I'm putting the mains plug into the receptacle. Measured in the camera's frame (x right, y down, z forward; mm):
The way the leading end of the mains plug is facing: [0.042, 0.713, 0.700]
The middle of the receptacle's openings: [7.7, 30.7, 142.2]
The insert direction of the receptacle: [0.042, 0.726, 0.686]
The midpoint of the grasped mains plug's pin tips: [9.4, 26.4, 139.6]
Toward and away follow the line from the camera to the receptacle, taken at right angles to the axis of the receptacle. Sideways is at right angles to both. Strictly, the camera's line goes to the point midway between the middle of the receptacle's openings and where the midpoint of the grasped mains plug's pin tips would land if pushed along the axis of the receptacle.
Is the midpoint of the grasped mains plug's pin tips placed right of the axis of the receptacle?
yes
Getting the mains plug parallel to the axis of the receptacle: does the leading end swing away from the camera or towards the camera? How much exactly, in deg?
1 deg towards
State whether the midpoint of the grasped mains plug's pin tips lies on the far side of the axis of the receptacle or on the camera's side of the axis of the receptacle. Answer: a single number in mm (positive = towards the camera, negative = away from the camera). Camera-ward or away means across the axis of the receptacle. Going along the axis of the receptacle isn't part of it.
-1.1
